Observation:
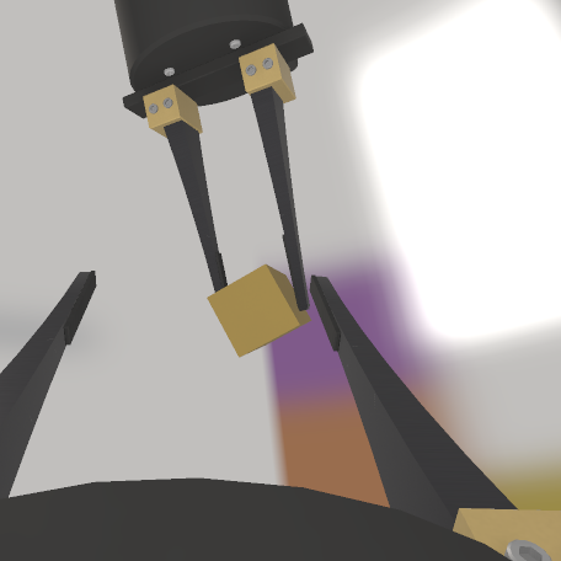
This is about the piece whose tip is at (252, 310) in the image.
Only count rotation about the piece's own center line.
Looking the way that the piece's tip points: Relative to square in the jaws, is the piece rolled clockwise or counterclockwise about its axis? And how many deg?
17° clockwise
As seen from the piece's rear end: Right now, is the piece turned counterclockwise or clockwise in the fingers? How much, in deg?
17° clockwise
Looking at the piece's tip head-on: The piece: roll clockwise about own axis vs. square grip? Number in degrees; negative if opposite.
-17
